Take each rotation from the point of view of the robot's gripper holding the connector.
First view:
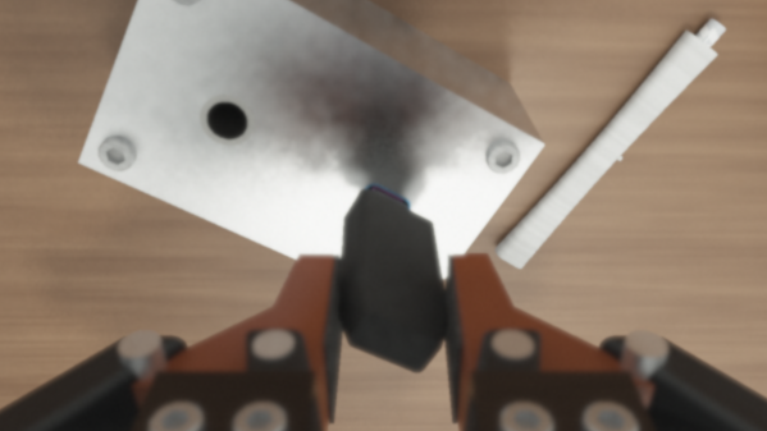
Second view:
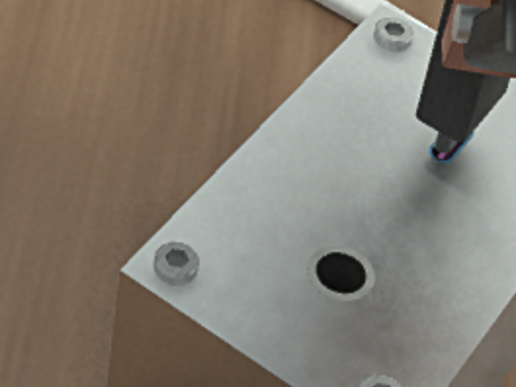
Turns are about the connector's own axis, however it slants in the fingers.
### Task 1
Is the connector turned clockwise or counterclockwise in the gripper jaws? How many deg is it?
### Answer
clockwise, 30.1°

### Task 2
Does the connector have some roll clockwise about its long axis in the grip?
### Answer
yes
